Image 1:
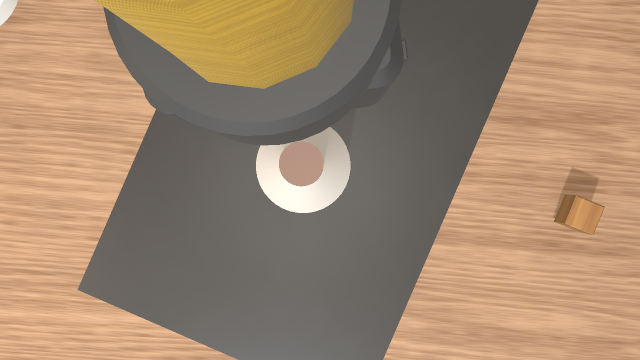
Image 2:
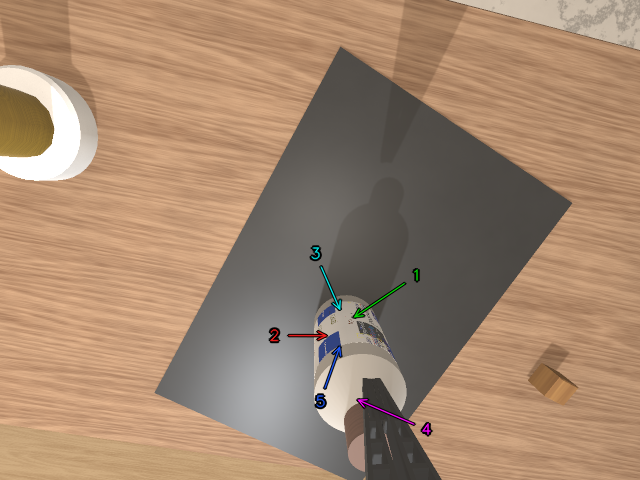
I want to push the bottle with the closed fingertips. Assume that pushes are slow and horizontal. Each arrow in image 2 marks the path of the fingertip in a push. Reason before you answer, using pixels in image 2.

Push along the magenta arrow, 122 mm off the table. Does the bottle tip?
Center of mass: (352, 358)
Path: (414, 424) to (358, 400)
The push is 122 mm up, and the edge of the base is 33 mm past the center of mass.
Tipping takes table friction over about 0.3, and most tables have more.
Answer: Yes
